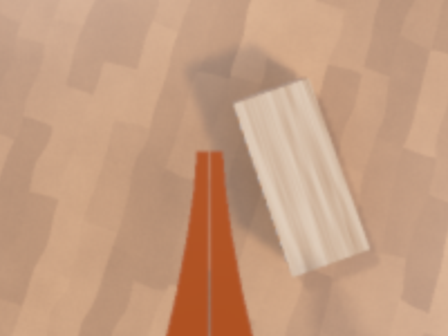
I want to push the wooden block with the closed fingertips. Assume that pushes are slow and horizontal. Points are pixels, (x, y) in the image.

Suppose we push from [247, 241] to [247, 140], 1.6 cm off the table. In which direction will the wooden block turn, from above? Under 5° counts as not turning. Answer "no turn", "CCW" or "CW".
CW
